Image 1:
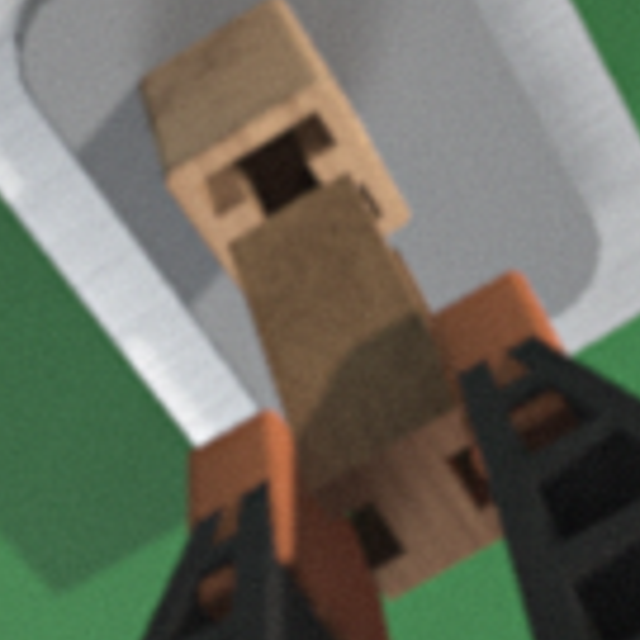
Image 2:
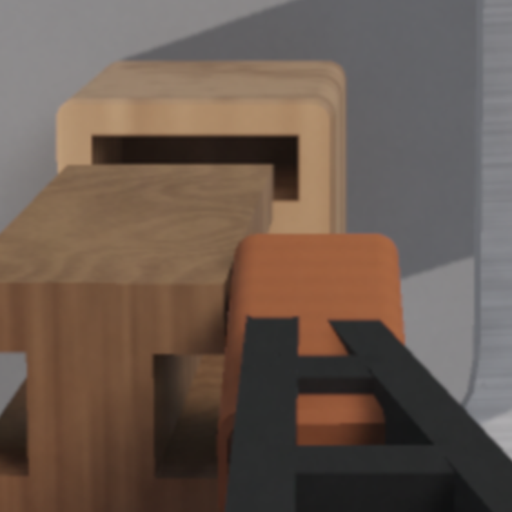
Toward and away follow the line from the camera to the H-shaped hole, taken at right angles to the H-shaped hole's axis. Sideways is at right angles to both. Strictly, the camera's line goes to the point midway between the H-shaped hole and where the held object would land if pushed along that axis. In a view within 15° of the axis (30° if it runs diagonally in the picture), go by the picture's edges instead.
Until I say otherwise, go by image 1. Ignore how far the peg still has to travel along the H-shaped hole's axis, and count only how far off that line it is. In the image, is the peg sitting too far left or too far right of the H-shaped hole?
Right
